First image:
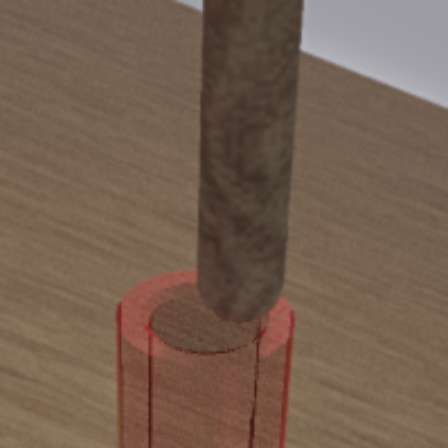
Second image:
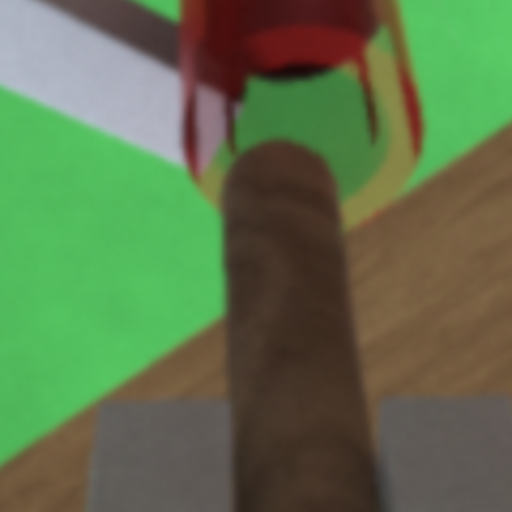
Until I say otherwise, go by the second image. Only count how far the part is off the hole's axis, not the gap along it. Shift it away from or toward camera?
Toward

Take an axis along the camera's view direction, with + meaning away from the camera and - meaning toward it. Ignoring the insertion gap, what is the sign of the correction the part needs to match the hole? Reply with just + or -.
-

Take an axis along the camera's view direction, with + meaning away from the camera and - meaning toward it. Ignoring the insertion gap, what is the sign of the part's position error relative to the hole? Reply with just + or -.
+

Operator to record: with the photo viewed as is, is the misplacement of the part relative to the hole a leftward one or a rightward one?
Leftward

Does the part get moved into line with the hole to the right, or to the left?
right

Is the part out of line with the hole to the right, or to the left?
left
